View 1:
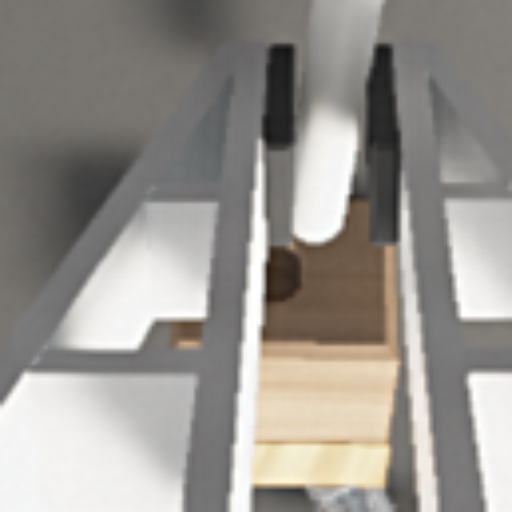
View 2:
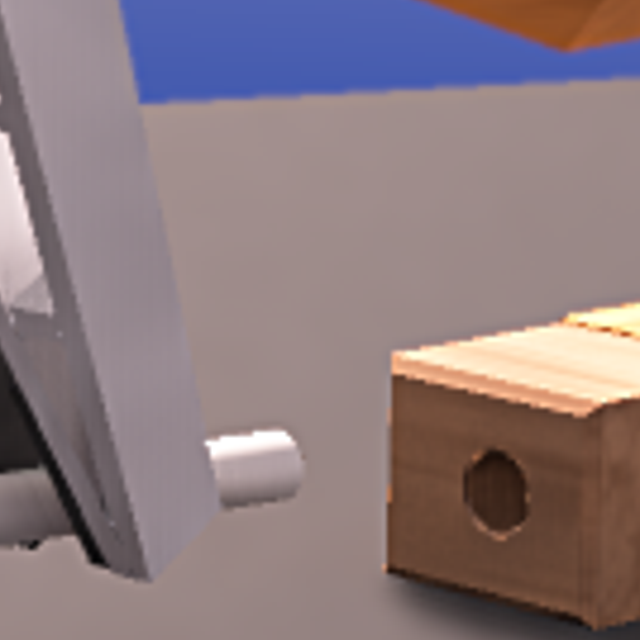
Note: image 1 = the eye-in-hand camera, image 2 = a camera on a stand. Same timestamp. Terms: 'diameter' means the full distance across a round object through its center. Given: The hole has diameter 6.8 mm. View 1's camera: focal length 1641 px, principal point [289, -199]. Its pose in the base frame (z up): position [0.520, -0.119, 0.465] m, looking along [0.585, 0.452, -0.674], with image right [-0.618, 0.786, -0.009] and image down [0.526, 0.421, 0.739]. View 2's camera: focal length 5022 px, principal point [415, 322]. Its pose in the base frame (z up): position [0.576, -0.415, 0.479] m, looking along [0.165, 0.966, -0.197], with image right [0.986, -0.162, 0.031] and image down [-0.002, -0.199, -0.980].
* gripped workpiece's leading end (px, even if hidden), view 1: [312, 217]
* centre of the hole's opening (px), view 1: [271, 270]
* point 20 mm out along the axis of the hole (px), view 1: [273, 175]
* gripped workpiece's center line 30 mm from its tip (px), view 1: [339, 45]
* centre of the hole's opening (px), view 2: [495, 493]
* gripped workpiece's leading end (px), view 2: [286, 464]
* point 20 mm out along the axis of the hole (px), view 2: [324, 529]
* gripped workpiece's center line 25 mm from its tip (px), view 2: [43, 503]
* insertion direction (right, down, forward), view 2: [0.69, -0.12, 0.71]
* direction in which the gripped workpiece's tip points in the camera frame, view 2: [0.72, -0.10, 0.69]
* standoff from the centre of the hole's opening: 20.6 mm
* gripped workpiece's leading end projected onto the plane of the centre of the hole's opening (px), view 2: [463, 429]
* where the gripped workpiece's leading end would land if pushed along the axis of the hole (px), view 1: [306, 312]
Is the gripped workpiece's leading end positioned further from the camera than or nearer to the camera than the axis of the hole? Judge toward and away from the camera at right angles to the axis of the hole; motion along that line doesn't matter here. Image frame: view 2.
further
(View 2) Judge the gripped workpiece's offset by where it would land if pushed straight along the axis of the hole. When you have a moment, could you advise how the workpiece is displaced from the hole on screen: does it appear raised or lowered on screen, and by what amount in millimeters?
Raised, 5.7 mm
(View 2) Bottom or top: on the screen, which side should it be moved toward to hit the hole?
bottom
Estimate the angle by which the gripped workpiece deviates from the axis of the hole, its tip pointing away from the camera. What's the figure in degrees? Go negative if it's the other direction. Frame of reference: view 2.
-2
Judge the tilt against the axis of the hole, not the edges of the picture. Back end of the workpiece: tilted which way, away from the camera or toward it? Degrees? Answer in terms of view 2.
Away from the camera, 2°
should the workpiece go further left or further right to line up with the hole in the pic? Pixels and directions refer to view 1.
further left
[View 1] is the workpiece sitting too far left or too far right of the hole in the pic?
too far right
